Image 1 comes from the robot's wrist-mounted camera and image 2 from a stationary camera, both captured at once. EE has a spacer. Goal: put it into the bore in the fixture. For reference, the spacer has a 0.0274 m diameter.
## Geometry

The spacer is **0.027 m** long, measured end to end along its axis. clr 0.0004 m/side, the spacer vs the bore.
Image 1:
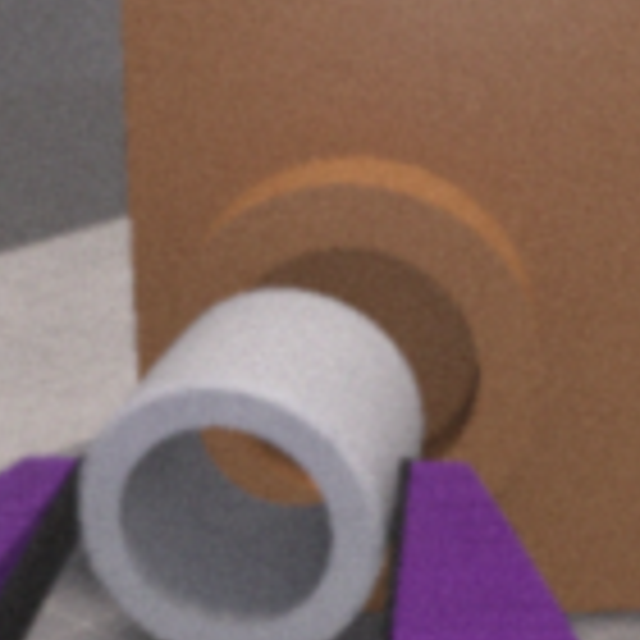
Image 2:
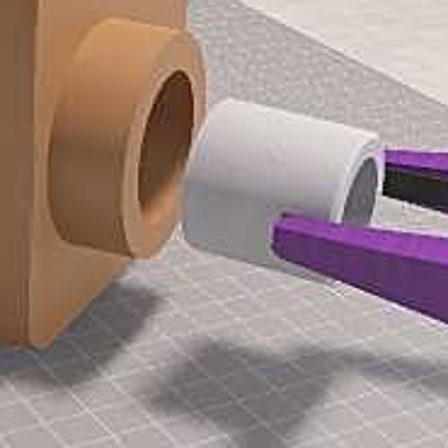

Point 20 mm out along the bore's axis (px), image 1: (333, 441)
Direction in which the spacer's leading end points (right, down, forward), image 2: [-0.93, -0.25, 0.28]
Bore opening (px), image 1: (348, 374)

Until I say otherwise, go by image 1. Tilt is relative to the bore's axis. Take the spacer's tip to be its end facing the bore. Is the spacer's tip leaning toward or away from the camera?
It's leaning toward the camera.

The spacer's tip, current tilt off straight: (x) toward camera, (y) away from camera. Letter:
x
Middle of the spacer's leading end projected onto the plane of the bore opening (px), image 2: (156, 162)

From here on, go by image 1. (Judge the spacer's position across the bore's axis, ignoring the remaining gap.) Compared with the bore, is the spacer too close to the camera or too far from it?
Too far

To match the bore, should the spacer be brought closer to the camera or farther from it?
Closer

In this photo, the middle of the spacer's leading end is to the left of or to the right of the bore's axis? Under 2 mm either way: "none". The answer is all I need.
Left

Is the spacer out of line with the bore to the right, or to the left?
left

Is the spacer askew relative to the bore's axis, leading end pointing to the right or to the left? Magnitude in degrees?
6° right

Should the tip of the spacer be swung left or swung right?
It should be swung left.
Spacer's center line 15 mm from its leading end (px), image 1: (255, 476)
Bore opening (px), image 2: (167, 146)

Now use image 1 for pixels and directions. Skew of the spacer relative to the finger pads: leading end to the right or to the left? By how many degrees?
6° right
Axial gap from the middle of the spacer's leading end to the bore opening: 1.11 cm
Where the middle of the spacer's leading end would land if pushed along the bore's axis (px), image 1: (299, 383)
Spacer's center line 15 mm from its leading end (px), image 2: (293, 194)
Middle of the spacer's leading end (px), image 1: (288, 419)
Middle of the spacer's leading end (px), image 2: (214, 174)

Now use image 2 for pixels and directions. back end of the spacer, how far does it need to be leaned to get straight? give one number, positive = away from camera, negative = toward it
+5°

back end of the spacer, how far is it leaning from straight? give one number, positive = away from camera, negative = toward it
-5°

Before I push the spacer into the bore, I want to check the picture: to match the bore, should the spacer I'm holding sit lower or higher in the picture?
higher
